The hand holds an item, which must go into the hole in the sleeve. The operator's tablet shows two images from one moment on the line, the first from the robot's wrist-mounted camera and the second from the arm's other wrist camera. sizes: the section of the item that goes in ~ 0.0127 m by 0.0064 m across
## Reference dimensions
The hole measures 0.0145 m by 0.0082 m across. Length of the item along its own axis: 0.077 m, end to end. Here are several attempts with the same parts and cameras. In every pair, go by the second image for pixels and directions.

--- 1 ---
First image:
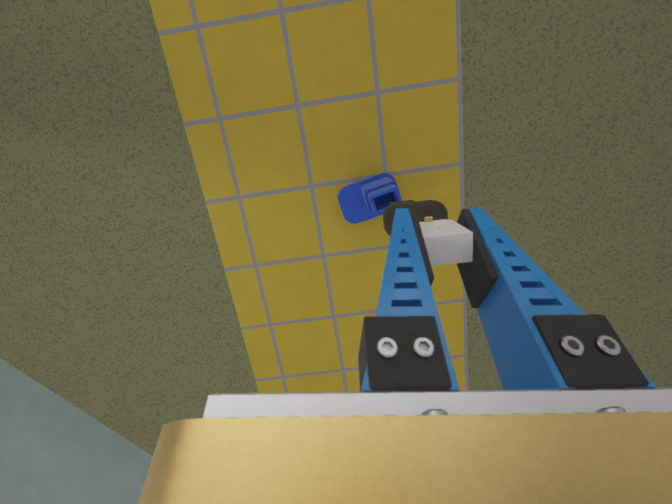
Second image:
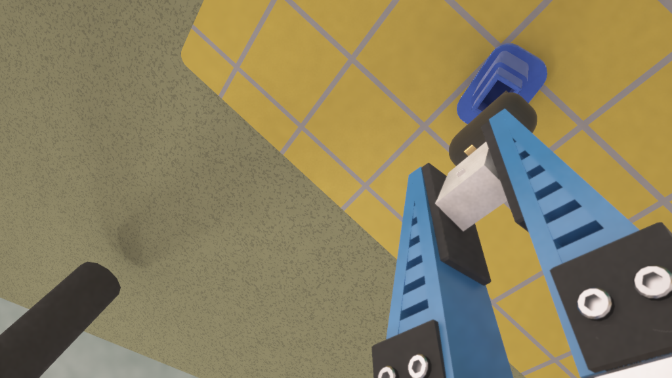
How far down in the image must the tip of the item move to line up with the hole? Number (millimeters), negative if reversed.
3.6
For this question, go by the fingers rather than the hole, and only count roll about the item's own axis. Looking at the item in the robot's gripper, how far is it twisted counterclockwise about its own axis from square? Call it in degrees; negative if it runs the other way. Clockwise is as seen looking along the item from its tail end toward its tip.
7
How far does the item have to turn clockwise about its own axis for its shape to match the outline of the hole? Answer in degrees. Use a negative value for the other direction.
-13
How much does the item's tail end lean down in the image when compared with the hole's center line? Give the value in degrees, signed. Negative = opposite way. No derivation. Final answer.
0
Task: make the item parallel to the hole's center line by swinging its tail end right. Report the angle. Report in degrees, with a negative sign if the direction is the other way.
0
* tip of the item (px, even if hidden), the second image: (498, 108)
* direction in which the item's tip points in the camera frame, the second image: [0.38, -0.44, 0.82]

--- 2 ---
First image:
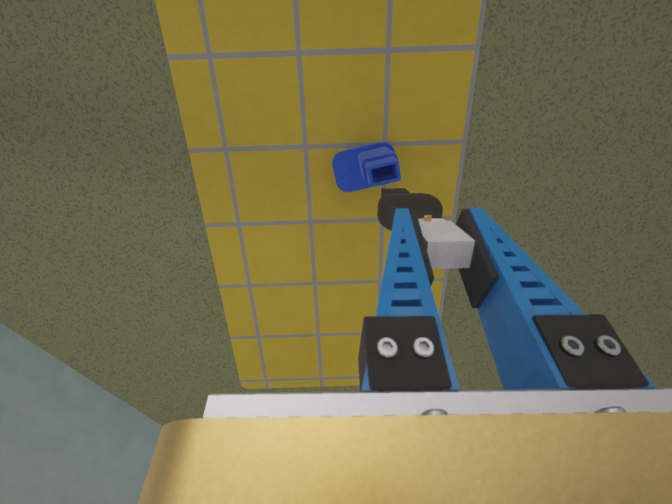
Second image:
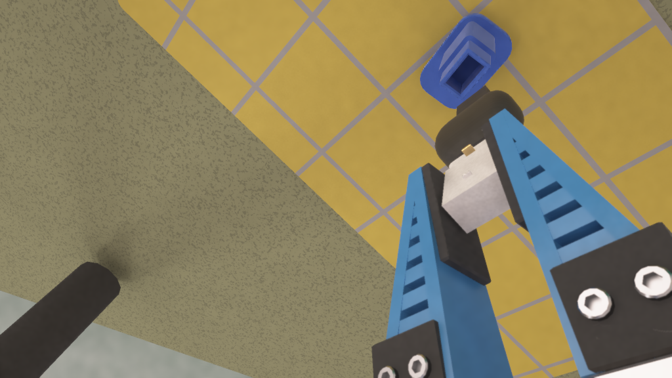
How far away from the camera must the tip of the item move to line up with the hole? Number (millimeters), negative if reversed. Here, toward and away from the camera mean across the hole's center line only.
-3.7
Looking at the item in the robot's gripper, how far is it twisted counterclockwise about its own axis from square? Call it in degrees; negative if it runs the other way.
0
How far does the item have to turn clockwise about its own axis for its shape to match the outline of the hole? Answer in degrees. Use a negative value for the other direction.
-13
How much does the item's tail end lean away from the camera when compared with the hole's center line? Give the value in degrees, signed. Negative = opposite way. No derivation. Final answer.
-3
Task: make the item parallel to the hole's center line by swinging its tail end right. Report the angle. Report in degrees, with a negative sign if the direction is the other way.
-2
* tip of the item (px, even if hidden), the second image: (476, 102)
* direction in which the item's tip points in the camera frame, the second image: [0.25, -0.48, 0.84]

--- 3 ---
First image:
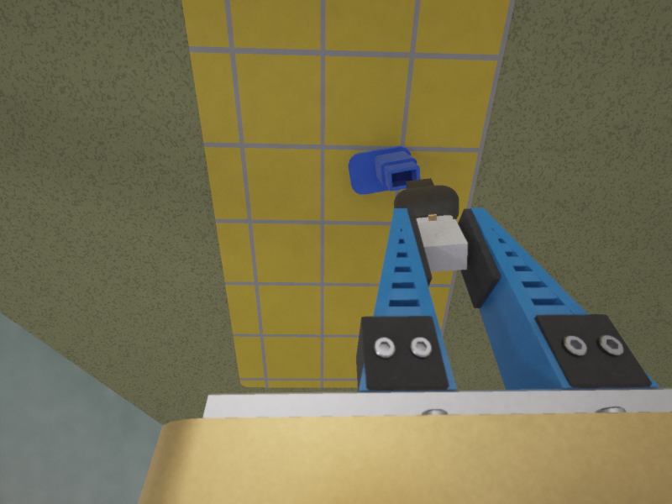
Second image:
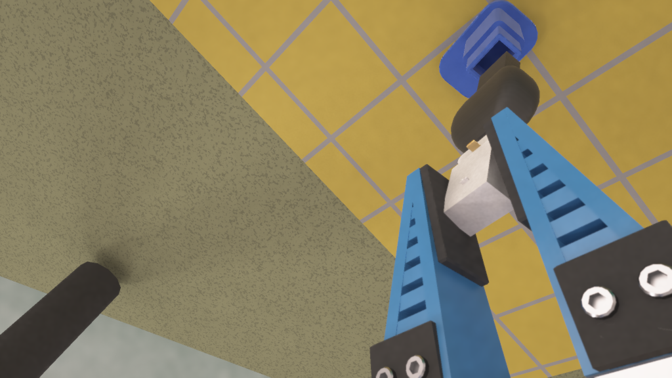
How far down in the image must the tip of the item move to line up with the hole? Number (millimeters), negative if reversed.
2.9
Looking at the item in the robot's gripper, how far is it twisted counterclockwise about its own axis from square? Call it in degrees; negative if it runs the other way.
10
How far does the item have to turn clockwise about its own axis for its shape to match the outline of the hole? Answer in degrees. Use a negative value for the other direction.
0
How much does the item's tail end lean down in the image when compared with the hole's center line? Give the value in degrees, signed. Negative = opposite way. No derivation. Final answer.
9
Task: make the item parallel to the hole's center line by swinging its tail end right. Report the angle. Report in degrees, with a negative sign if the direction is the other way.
3
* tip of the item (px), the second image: (499, 69)
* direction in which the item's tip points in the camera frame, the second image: [0.33, -0.63, 0.70]
